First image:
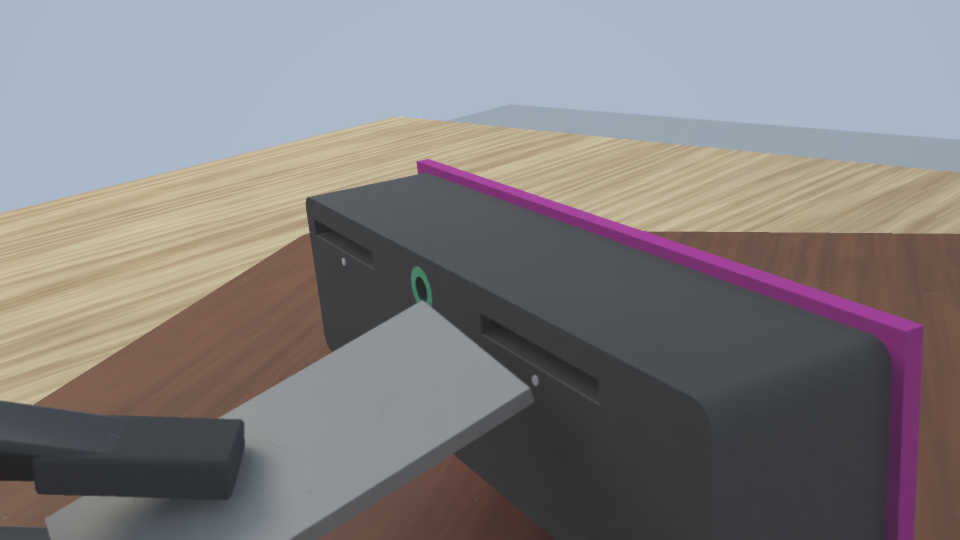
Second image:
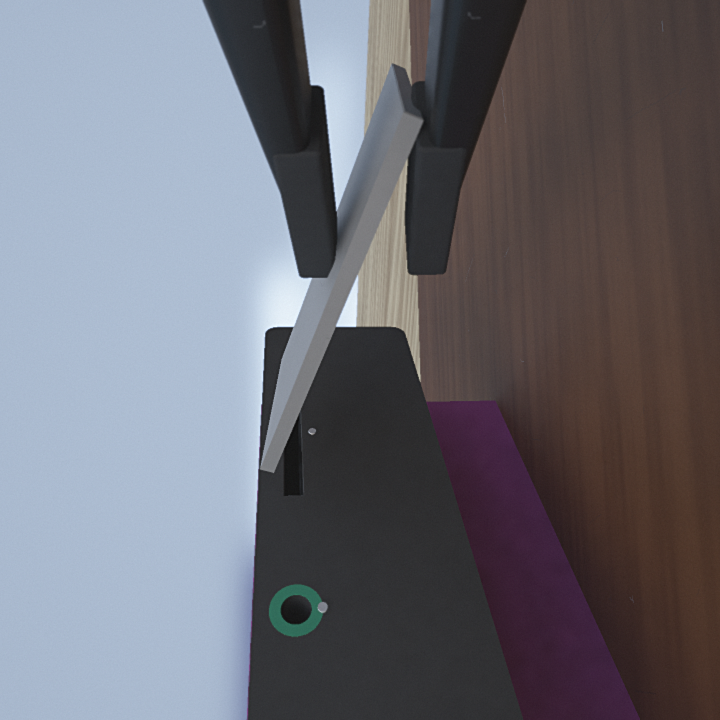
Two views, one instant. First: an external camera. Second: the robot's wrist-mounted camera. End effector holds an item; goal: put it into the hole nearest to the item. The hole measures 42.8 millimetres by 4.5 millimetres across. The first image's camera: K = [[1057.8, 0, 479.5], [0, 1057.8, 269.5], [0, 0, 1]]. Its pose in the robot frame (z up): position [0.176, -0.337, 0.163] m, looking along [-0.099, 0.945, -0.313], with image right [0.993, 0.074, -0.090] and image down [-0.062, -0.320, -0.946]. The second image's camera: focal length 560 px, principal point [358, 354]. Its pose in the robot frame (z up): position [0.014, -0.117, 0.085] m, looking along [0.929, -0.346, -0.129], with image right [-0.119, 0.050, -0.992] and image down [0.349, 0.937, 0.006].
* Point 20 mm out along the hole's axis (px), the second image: [292, 375]
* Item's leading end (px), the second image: [277, 410]
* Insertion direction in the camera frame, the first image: [0.87, -0.23, 0.43]
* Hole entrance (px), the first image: [534, 355]
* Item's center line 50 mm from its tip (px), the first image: [237, 489]
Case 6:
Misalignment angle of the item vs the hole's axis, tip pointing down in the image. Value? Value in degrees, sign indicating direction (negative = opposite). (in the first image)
-14
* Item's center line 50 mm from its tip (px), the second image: [344, 240]
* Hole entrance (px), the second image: [292, 432]
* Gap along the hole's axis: 11.0 mm
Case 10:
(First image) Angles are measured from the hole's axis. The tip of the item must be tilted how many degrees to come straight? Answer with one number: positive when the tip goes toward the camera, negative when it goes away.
-9°
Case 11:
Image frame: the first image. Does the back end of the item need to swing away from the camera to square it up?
No
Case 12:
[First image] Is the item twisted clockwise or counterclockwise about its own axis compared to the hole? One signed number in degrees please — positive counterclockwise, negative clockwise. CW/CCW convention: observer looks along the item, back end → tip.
-7
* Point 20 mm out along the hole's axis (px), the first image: [441, 383]
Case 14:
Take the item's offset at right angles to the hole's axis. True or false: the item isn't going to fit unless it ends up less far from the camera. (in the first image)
True
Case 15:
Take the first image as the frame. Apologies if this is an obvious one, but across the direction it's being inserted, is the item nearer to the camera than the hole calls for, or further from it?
further
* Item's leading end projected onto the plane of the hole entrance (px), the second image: [278, 440]
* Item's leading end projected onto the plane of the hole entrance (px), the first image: [524, 332]
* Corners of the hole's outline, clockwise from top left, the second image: [284, 382], [299, 382], [303, 494], [284, 495]
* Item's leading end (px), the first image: [474, 346]
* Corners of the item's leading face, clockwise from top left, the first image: [423, 299], [530, 387], [535, 401], [427, 312]
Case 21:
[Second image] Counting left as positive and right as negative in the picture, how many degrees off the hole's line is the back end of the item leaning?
-16°
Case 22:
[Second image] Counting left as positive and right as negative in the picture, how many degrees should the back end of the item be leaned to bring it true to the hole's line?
16°
